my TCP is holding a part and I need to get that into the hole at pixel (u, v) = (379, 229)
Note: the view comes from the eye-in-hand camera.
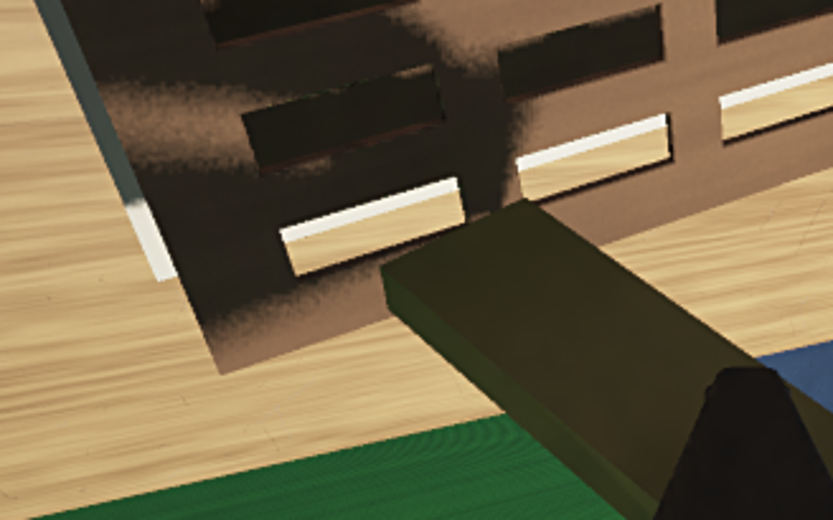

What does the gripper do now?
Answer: Tilt the part's back end 15 deg left and 8 deg to the near side, pivoting on its tip. Twist it 3 deg counterclockwise, as seen from its back end. Move the part 6.7 mm left and 2.1 mm to the near side. Then slide it straight in.
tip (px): (457,250)
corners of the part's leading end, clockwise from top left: (378,265), (524,196), (528,238), (386,308)
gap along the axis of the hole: 8.6 mm
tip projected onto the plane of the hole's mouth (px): (435,216)
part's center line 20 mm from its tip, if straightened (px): (516,344)
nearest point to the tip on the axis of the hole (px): (398,265)
